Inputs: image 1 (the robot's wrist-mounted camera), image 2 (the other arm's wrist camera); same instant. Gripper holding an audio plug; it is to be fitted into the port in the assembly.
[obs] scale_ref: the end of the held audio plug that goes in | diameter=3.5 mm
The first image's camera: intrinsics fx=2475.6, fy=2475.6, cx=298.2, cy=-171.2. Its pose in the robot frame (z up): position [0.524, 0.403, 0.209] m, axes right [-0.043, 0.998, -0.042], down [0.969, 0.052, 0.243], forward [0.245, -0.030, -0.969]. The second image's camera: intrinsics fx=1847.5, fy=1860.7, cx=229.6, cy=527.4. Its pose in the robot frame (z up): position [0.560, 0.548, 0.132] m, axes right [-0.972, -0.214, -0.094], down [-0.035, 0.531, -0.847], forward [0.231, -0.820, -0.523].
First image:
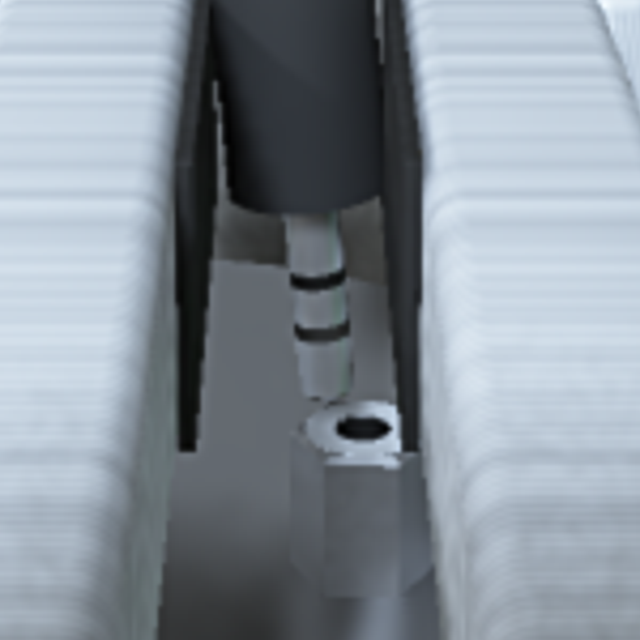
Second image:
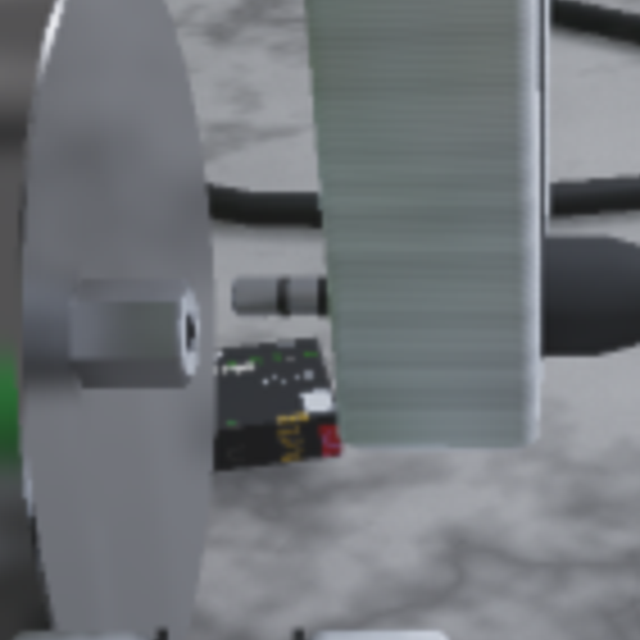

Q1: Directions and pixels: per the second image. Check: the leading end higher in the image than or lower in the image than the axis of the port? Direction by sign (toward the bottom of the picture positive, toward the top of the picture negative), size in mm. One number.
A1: -3.1

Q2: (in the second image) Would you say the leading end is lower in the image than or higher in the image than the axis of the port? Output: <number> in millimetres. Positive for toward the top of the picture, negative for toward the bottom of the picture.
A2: 3.1

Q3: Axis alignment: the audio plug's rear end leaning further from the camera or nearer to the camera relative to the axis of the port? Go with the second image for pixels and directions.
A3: Further

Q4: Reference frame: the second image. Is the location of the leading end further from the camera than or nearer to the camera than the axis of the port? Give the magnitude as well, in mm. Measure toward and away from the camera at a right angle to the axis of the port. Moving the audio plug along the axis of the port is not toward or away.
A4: 0.9 mm further

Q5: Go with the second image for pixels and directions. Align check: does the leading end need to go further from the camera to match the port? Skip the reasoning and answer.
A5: No
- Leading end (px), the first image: [328, 394]
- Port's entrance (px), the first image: [363, 428]
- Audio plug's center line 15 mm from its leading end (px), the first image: [307, 172]
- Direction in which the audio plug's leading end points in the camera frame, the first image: [0.09, 0.98, 0.19]
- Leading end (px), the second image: [231, 296]
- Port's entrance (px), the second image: [189, 332]
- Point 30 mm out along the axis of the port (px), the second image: [531, 329]
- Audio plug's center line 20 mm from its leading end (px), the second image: [458, 295]
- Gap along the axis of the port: 3.7 mm
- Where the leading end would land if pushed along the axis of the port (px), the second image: [191, 297]
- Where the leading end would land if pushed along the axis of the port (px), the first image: [328, 445]

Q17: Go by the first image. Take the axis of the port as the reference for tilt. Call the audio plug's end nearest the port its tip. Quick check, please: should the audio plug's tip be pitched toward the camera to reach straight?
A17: No

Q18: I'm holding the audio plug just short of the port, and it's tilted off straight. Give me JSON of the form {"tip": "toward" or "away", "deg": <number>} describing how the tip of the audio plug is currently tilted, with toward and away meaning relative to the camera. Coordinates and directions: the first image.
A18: {"tip": "toward", "deg": 3}
